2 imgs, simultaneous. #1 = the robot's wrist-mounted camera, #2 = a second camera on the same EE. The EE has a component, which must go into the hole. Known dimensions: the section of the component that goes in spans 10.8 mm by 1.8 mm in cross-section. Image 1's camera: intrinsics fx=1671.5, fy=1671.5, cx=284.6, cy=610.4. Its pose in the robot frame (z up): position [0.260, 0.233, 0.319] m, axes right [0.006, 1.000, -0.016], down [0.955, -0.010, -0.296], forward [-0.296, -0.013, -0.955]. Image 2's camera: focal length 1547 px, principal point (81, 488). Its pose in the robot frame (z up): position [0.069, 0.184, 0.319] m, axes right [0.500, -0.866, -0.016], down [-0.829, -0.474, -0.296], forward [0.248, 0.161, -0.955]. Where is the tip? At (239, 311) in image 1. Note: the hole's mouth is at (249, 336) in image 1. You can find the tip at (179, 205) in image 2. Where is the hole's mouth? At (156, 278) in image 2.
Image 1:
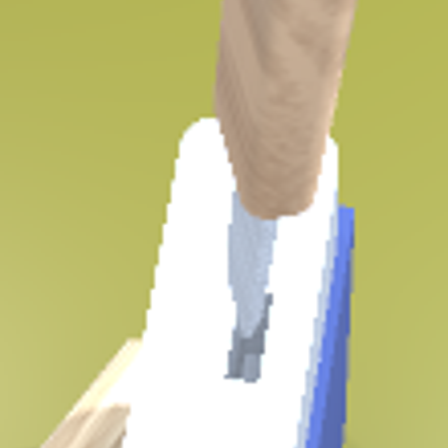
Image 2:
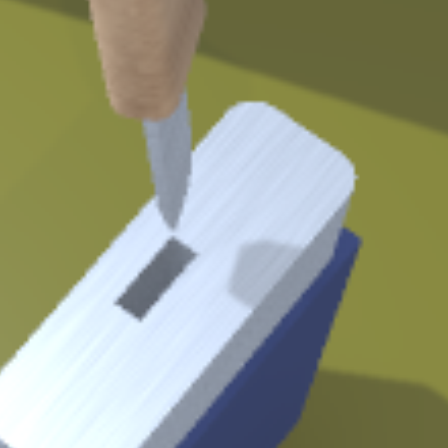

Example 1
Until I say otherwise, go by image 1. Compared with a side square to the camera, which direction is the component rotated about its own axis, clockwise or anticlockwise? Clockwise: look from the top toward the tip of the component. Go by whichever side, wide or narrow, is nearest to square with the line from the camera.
anticlockwise

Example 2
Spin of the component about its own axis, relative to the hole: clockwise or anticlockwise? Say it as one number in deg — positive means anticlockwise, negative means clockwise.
23

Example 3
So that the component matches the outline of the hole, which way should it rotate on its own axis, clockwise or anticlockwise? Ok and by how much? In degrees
23° clockwise

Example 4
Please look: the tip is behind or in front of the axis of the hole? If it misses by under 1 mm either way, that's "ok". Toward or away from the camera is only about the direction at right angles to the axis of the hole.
in front

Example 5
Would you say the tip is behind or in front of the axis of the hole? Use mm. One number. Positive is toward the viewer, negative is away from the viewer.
4.4

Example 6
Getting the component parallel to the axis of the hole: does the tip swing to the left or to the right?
right

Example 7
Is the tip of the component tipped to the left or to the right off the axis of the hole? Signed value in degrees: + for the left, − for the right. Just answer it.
7
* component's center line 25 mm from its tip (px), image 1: (256, 202)
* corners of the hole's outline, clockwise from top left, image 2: (172, 235), (197, 254), (140, 321), (114, 302)
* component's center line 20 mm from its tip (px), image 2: (168, 126)
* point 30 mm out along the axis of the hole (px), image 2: (163, 178)
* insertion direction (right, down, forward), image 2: [0.02, 0.30, 0.96]
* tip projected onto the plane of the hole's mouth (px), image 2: (175, 256)
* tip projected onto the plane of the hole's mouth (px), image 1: (244, 365)
